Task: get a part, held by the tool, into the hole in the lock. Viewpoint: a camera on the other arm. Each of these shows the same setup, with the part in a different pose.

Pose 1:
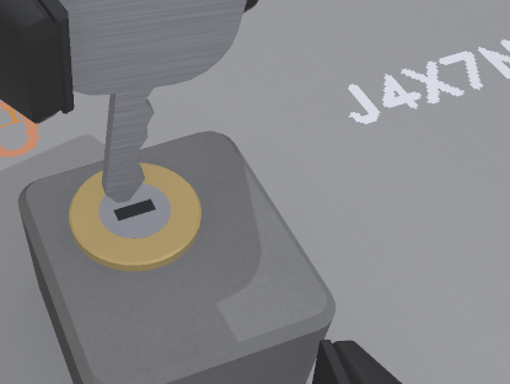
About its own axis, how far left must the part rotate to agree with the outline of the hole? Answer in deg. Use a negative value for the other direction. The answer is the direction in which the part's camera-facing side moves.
-3
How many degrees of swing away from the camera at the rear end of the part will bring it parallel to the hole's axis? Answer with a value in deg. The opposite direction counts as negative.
+4
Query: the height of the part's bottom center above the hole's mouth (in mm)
3.6

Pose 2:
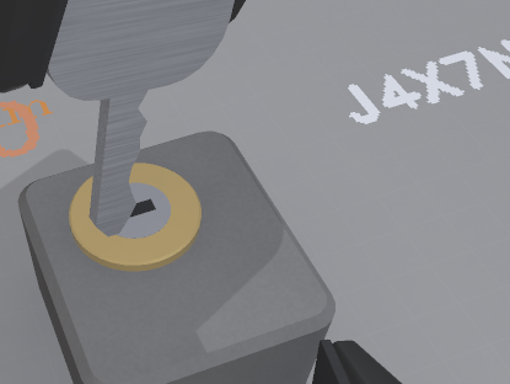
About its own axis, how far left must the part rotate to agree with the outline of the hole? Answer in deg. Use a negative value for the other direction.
+8
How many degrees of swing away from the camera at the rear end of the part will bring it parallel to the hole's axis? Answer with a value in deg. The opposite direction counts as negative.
-7
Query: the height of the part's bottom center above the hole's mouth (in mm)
8.2

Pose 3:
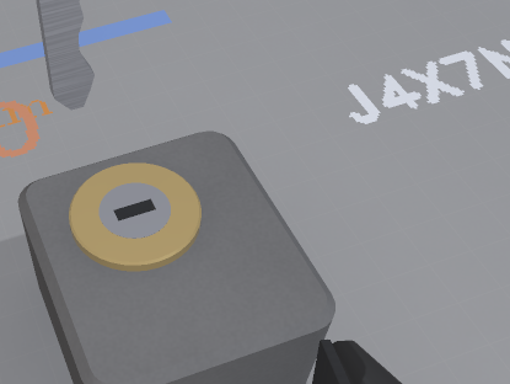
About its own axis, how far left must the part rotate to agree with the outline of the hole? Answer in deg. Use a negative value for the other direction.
0
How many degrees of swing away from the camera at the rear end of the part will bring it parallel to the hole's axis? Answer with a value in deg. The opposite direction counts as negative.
0
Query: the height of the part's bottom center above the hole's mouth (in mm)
19.0

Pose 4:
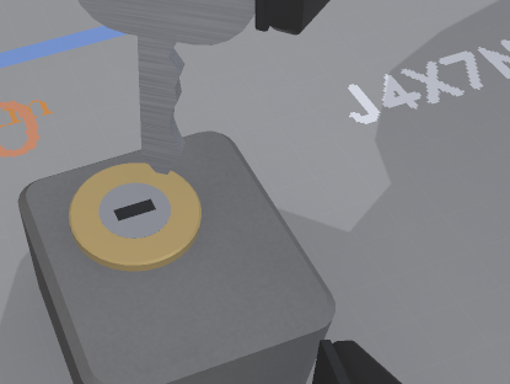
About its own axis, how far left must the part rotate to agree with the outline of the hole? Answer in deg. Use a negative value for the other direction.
-39
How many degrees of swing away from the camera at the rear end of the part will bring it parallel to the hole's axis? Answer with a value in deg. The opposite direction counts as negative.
-1
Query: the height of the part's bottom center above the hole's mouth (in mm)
7.8

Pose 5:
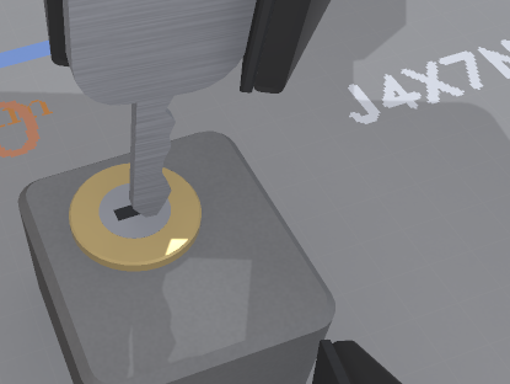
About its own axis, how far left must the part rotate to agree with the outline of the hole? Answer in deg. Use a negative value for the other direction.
-3
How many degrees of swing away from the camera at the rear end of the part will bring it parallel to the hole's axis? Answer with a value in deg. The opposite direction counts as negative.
-1
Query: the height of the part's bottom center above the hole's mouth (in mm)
0.2

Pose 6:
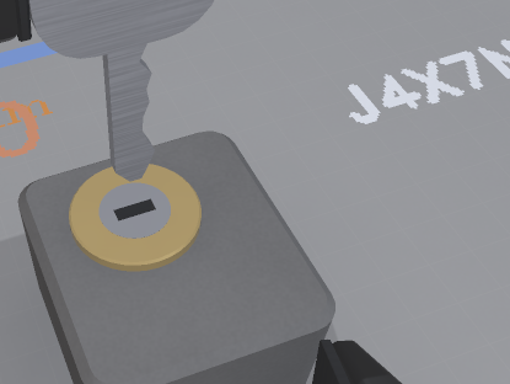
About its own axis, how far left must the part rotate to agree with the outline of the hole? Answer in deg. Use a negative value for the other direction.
0
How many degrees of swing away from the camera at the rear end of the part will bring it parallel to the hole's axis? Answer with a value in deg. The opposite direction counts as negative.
0
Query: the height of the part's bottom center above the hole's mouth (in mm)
9.0

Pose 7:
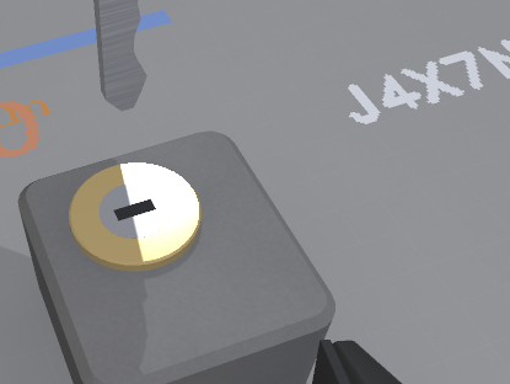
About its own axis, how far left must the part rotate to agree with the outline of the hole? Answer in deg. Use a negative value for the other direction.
0
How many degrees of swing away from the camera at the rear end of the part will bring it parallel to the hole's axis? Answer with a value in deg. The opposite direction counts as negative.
+1
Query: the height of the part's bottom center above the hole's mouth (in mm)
19.2

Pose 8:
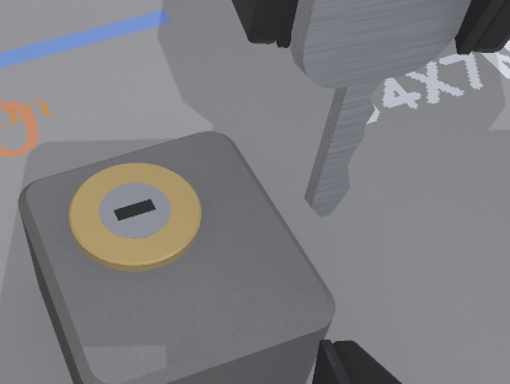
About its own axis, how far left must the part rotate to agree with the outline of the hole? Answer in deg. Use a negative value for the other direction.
0
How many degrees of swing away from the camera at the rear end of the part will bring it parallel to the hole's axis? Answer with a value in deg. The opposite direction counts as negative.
-8
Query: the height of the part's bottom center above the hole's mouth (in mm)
1.1
